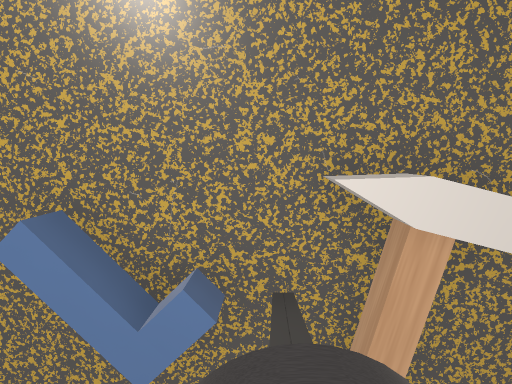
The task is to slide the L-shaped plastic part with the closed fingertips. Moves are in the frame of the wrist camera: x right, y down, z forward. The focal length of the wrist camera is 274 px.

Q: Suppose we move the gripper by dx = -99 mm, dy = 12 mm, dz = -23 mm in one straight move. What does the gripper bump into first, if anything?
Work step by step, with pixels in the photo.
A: Path of the gripper's tip: (282, 296) to (107, 333)
Height above the table: 9 mm to 37 mm
After 34 mm, a finger hits the L-shaped plastic part at (215, 322).
Answer: The L-shaped plastic part

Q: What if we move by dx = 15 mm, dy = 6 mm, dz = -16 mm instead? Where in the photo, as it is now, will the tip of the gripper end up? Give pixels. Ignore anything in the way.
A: (311, 317)

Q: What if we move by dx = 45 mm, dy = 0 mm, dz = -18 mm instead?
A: (365, 308)

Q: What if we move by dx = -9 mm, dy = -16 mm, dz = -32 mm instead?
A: (271, 289)
